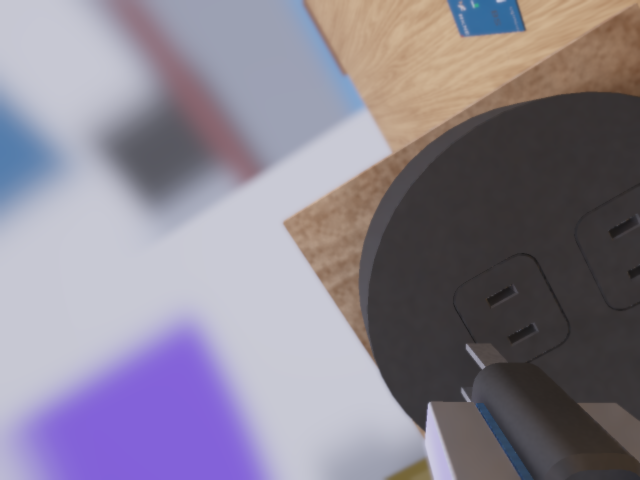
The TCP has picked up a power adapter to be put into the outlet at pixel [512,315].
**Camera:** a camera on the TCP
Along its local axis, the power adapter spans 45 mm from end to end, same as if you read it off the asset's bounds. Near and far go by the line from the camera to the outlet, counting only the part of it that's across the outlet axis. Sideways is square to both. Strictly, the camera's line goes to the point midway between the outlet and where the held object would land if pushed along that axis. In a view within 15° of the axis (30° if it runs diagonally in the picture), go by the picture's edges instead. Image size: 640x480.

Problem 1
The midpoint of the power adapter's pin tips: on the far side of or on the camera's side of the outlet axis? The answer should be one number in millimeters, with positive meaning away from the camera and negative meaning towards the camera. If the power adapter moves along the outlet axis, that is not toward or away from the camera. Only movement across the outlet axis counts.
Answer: 3.4
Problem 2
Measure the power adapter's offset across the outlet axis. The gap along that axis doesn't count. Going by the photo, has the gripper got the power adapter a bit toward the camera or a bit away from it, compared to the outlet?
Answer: A bit away from the camera, 3.4 mm.
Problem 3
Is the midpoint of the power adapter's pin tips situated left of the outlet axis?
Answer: yes
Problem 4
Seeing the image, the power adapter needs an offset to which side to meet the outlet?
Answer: The right
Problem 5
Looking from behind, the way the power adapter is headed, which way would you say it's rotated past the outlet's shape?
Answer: Clockwise.
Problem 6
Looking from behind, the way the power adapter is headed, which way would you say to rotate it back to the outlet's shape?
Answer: Counterclockwise.
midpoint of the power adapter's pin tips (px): (475, 367)
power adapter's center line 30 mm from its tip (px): (538, 450)
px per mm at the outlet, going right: 3.9
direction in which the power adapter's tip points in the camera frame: [-0.03, -0.22, 0.98]
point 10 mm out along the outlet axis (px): (532, 332)
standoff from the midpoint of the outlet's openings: 2.3 mm
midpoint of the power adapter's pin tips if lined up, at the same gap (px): (516, 319)
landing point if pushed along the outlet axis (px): (471, 362)
